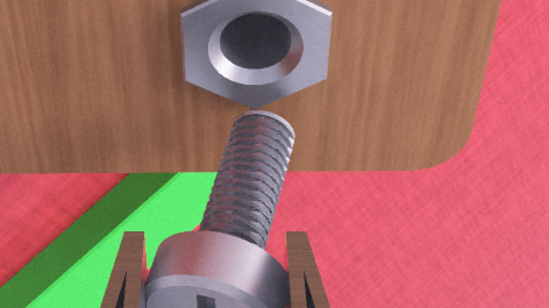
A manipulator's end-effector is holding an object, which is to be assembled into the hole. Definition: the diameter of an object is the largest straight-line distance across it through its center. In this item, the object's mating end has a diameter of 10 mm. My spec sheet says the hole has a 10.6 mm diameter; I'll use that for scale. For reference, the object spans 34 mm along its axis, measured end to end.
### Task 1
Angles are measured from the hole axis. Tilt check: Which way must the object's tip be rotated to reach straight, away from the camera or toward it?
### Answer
The tip must be rotated 6° away from the camera.
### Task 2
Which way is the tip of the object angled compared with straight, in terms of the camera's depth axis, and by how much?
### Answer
Toward the camera, 6°
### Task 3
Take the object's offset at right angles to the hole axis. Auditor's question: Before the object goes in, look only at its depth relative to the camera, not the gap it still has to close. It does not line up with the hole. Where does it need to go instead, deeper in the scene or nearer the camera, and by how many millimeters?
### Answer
Nearer the camera, 13.9 mm
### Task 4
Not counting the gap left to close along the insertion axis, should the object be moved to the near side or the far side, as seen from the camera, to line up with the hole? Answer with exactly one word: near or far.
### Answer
near
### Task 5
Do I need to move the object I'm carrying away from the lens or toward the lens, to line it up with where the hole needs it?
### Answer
I need to move it toward the lens.
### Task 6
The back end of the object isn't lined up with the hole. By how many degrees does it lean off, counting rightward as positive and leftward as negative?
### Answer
-15°
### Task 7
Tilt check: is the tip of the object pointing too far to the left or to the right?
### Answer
right
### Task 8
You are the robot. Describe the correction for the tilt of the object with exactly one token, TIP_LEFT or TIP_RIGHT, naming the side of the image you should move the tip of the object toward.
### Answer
TIP_LEFT
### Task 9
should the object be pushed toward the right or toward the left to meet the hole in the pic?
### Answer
toward the left
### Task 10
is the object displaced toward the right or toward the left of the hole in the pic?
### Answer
toward the right
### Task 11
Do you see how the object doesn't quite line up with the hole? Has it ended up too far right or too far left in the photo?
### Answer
It's ended up too far right.
